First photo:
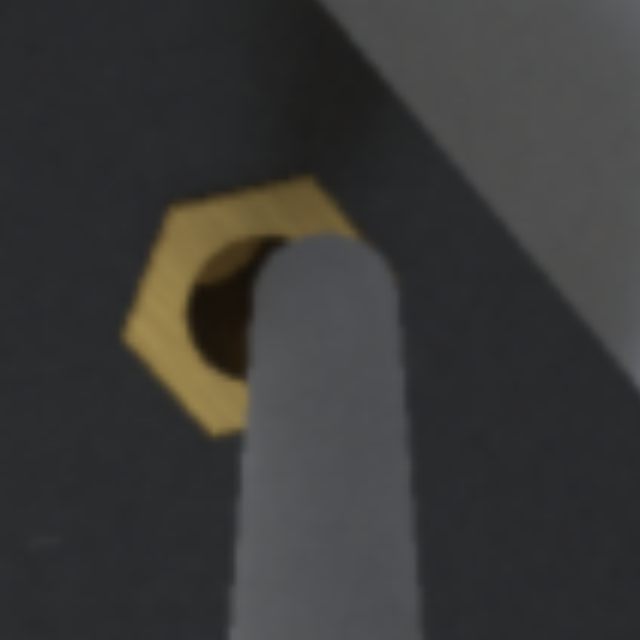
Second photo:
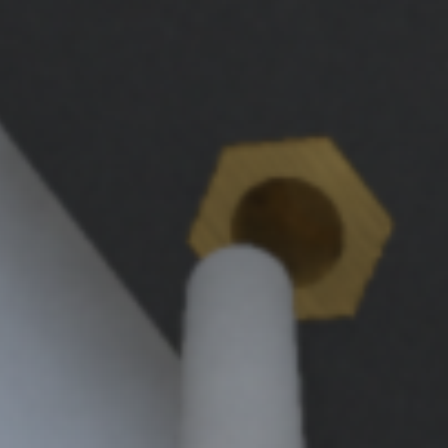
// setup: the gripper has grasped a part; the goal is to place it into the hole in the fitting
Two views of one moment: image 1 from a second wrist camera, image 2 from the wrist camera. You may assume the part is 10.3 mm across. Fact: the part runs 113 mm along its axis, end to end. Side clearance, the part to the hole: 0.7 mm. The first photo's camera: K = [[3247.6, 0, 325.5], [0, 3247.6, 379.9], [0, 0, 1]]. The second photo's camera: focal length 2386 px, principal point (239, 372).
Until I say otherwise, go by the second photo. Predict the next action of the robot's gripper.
Tilt the part's rear end 13 deg left, pivoting on its tip. Move the part 2 mm right and 4 mm up in the image. Then slide it straight in.
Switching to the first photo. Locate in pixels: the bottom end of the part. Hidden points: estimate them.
(326, 302)
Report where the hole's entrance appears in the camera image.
(262, 309)
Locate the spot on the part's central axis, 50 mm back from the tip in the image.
(326, 569)
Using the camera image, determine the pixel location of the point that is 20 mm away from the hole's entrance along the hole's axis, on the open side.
(324, 397)
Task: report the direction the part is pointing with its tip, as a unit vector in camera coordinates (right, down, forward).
[0.00, -0.33, 0.95]
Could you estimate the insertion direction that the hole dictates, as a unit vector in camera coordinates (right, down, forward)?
[-0.23, -0.32, 0.92]
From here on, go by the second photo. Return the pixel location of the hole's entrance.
(287, 233)
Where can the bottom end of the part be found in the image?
(239, 297)
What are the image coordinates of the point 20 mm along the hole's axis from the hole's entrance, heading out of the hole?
(240, 289)
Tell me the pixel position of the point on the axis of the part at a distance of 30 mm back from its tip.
(239, 401)
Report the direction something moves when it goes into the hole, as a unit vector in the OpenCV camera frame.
[0.23, -0.31, 0.92]
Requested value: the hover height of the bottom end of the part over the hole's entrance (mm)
10 mm
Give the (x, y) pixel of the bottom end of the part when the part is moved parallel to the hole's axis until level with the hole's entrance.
(263, 267)
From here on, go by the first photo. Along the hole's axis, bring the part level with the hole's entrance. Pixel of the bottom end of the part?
(293, 259)
